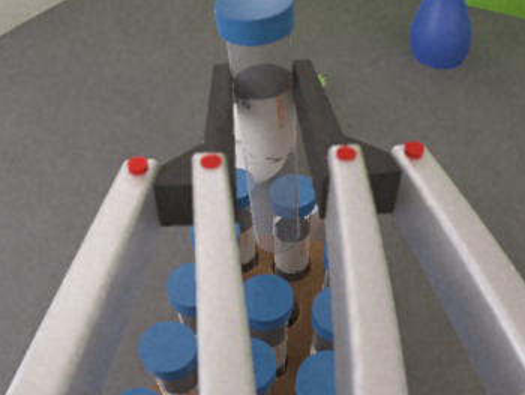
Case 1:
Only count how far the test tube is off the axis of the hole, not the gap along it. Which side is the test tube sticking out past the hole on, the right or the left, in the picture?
left
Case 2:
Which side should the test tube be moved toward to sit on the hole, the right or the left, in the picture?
right
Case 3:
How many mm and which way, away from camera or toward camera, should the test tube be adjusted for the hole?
2 mm away from the camera.
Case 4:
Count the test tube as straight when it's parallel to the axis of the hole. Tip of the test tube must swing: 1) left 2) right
1
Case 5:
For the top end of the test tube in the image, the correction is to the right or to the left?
right
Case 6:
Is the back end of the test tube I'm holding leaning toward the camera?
Yes.
